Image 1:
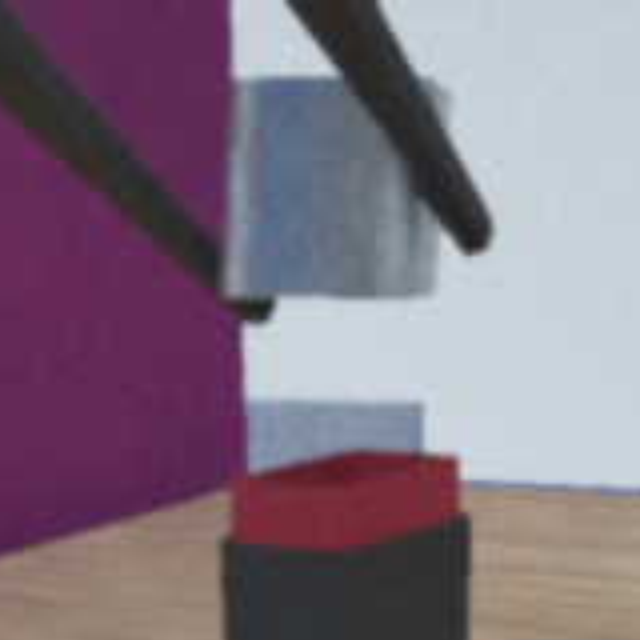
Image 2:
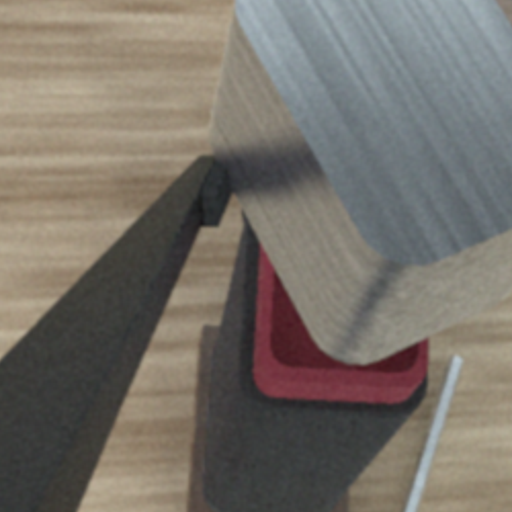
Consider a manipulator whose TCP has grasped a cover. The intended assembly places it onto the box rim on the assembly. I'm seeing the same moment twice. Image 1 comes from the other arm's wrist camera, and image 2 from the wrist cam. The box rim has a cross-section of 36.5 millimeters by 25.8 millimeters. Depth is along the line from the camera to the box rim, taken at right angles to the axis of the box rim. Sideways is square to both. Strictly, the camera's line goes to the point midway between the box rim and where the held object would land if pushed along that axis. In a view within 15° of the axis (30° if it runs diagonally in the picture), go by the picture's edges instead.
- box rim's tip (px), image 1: (345, 467)
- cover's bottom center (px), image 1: (331, 296)
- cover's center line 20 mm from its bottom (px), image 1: (340, 164)
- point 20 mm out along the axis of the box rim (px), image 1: (343, 346)
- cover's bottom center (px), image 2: (362, 202)
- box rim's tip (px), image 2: (347, 269)
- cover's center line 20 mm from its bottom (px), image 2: (394, 129)
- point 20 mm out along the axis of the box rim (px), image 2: (369, 223)
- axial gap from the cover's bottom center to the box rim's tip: 28 mm
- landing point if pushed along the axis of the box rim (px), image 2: (333, 269)
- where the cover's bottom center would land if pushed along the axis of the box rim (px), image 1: (334, 467)
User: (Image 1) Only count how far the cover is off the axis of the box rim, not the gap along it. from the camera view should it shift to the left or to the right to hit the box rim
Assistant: to the right
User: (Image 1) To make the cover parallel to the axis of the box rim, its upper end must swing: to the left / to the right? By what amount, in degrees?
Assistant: 5° left
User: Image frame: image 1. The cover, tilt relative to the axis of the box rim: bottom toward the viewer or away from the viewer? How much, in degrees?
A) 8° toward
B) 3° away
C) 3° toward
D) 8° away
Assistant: C
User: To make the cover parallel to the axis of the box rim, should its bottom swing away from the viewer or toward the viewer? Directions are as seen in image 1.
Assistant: away
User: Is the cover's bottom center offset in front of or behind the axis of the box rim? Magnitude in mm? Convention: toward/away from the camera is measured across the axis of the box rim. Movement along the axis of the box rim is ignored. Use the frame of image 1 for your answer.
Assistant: 1 mm behind
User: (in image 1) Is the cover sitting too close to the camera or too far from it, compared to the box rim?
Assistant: Too far
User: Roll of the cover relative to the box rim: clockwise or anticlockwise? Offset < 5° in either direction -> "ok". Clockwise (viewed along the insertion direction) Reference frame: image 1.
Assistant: anticlockwise
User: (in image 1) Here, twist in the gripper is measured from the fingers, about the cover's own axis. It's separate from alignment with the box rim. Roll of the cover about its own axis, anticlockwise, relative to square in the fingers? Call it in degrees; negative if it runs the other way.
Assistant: 31
